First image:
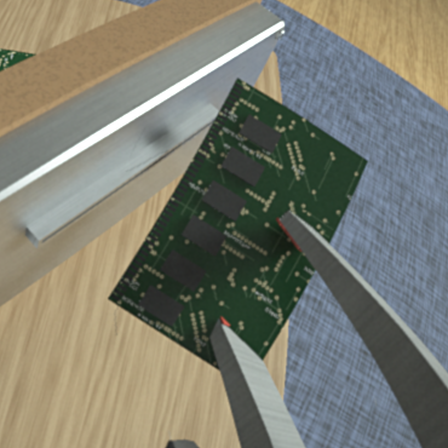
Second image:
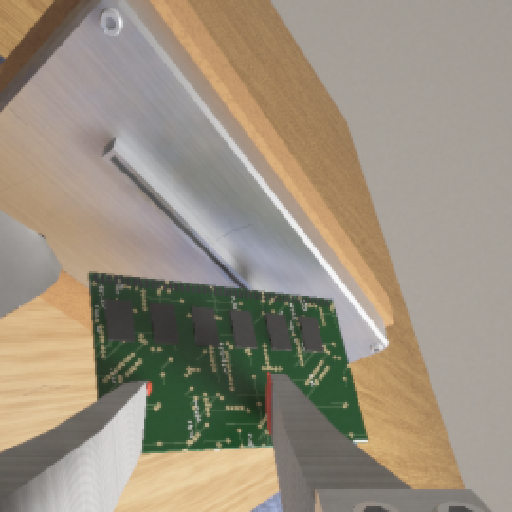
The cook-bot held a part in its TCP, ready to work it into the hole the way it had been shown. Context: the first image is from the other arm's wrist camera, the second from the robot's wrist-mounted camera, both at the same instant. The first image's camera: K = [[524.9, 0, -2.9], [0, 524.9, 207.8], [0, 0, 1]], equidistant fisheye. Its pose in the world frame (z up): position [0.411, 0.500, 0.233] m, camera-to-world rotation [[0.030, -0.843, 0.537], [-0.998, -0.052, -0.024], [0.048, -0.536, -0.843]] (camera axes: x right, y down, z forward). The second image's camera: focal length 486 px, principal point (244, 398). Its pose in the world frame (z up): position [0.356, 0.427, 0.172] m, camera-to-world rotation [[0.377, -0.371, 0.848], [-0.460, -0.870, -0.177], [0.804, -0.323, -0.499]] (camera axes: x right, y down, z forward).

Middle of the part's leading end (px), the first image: (177, 184)
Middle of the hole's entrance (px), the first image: (142, 172)
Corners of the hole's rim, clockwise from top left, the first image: (47, 236), (214, 119), (213, 122), (46, 239)
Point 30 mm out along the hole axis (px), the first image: (203, 231)
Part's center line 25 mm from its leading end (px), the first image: (237, 222)
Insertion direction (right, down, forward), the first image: [-0.61, -0.68, 0.40]
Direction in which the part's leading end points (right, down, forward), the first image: [-0.81, -0.52, 0.27]
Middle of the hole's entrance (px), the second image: (212, 257)
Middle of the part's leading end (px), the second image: (224, 287)
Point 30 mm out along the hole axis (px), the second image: (209, 319)
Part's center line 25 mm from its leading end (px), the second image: (235, 351)
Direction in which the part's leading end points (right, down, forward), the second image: [-0.16, -0.93, 0.32]
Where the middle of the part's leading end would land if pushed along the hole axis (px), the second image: (225, 264)
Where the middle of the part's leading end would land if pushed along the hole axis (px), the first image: (153, 162)
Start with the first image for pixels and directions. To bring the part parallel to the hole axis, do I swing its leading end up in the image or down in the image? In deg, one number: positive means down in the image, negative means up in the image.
-13
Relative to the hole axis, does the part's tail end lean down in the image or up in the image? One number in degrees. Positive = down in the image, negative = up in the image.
-13
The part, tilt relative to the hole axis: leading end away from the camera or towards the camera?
Towards
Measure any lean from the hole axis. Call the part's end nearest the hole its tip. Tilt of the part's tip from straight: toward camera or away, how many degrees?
Toward, 11°
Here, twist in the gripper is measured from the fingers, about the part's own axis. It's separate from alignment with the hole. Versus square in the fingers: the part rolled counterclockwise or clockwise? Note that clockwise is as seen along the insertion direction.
Clockwise
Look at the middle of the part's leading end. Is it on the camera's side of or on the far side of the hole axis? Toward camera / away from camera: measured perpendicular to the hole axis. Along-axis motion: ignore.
Far side
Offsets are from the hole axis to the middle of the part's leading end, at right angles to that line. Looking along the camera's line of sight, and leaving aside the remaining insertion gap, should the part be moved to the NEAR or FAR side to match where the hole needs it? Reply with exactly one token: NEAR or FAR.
NEAR
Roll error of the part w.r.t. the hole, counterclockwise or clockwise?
Counterclockwise
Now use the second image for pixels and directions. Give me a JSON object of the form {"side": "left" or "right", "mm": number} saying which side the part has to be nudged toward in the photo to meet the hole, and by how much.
{"side": "left", "mm": 4.8}
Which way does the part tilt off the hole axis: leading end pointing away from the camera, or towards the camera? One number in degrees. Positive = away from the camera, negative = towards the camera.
-13
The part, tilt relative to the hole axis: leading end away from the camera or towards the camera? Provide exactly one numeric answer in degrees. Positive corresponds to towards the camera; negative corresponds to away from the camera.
13
